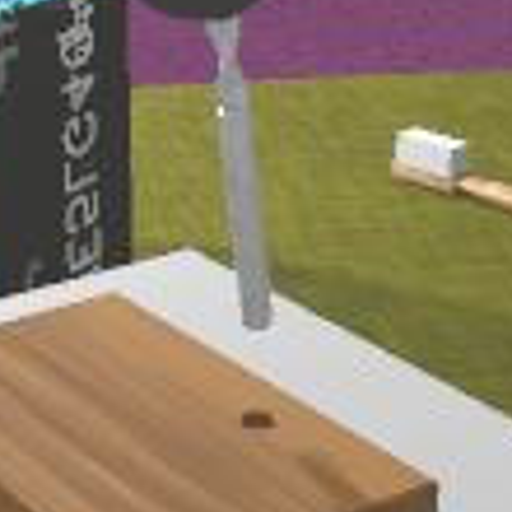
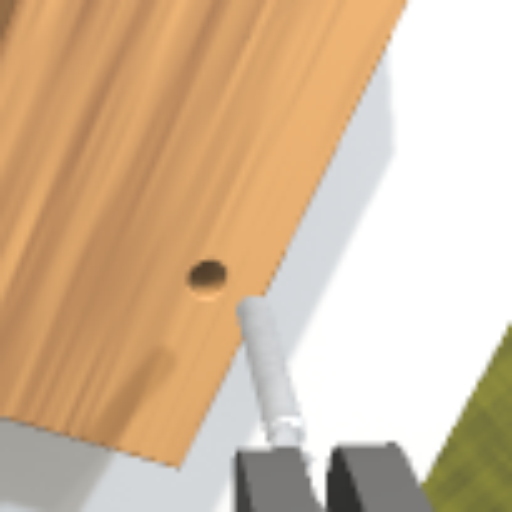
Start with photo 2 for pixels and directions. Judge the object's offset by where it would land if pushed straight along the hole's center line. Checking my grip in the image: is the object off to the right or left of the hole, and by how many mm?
Right, 2 mm
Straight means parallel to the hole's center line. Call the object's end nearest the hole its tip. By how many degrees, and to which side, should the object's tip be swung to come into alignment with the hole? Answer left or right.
11.6 degrees, left
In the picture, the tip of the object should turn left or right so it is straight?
left
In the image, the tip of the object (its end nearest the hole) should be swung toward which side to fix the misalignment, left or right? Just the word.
left
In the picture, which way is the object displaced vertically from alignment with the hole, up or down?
Up
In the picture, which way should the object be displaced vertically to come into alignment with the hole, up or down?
Down
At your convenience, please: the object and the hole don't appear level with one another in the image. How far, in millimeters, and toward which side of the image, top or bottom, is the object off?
Toward the top, 1 mm
